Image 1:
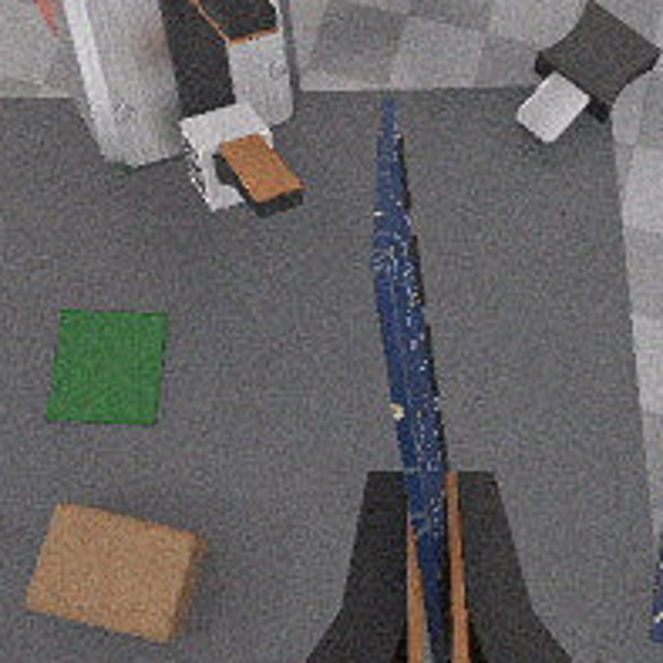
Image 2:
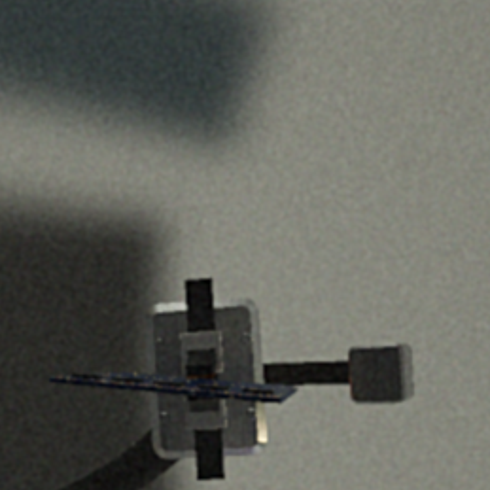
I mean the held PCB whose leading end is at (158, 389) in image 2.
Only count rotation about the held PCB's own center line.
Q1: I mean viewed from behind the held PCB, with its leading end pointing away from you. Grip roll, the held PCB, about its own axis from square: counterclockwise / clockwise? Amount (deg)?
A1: 8° counterclockwise
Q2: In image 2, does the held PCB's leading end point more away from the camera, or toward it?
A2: Toward
